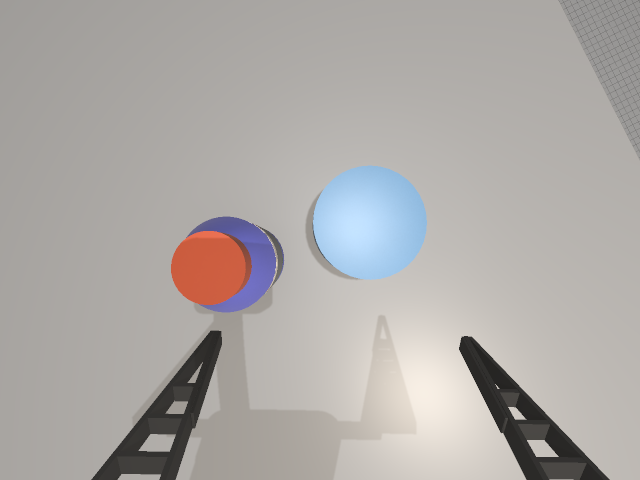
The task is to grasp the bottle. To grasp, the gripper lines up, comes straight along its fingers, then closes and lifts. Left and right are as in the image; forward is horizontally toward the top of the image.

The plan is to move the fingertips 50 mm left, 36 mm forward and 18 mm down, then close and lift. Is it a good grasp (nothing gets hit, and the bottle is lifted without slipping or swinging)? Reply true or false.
true

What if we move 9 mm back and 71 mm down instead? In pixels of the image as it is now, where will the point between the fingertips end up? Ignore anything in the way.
[331, 327]

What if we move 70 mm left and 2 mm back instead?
[150, 347]

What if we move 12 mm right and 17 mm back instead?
[374, 385]

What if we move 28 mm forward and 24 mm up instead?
[348, 268]
